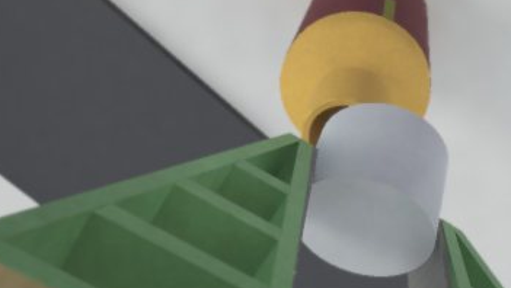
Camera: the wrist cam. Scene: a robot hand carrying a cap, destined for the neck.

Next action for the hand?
Tilt the cap's tail end 7° right and 15° towards the camera, pivoting on its leading end. Move the cap 5.6 mm left and 1.2 mm away from the camera. Then slide it straight on.
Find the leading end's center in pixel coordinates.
(383, 152)
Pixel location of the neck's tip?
(344, 138)
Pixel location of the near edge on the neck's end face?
(349, 98)
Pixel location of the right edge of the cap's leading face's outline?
(447, 166)
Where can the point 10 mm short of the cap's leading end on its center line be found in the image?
(368, 207)
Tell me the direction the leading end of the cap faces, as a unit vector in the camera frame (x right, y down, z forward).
[0.21, -0.60, 0.77]
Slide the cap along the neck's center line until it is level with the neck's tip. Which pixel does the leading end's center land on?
(385, 136)
